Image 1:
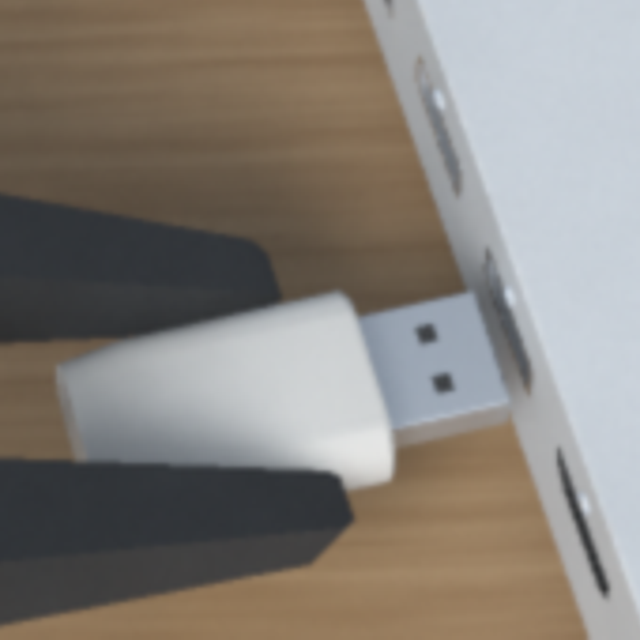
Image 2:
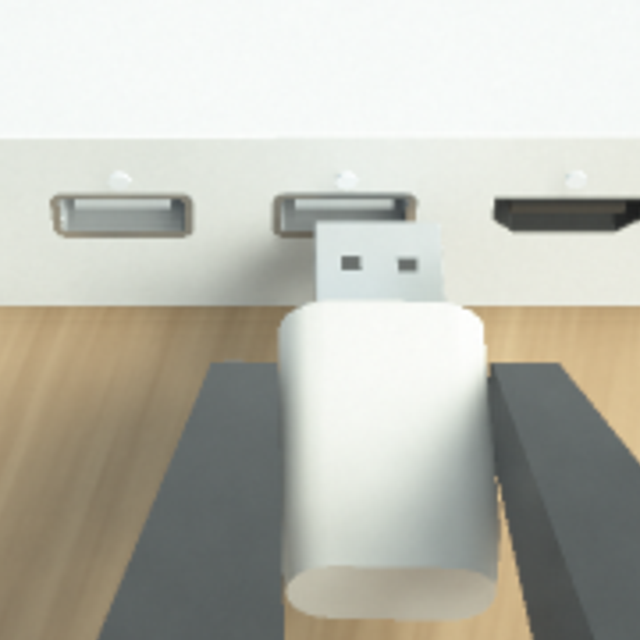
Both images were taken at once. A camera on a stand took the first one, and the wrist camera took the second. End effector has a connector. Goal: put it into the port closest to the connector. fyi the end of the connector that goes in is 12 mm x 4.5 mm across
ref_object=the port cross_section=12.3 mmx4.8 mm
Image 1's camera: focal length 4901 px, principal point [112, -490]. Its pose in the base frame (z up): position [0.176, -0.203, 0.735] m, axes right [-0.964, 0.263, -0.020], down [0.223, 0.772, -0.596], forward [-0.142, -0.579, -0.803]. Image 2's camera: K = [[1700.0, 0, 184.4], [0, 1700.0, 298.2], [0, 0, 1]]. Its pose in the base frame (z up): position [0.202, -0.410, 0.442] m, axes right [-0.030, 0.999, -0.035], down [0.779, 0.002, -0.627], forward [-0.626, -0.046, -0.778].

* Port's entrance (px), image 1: [508, 321]
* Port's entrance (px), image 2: [344, 215]
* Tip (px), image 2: [376, 236]
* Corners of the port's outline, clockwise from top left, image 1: [489, 253], [530, 366], [527, 389], [487, 277]
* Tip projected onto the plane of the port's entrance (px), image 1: [518, 349]
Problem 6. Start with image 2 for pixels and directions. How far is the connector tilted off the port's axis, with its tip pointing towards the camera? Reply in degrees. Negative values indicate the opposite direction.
-2
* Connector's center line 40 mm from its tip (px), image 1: [79, 450]
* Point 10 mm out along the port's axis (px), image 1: [407, 347]
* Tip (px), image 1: [490, 356]
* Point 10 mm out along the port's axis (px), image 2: [347, 294]
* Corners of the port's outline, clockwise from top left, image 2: [281, 198], [408, 198], [405, 231], [281, 231]
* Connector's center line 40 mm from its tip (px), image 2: [390, 592]
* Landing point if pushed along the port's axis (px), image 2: [375, 215]
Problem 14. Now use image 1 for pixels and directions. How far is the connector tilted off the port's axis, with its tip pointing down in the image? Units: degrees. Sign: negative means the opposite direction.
2
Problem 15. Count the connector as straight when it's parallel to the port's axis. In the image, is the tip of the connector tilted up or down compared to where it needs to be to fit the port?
down
